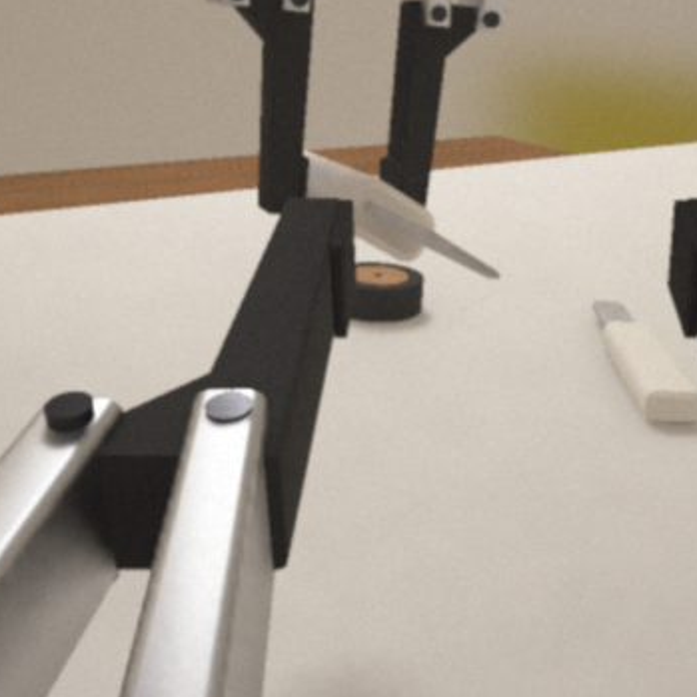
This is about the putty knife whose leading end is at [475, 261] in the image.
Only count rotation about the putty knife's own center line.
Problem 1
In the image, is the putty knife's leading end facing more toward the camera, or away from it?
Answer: Toward
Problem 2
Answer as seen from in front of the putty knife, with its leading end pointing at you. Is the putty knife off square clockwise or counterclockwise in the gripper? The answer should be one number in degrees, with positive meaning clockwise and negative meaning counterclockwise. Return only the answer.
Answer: 28.1
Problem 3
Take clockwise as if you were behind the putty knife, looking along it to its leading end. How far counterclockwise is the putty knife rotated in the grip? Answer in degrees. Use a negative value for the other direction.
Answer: 28.1
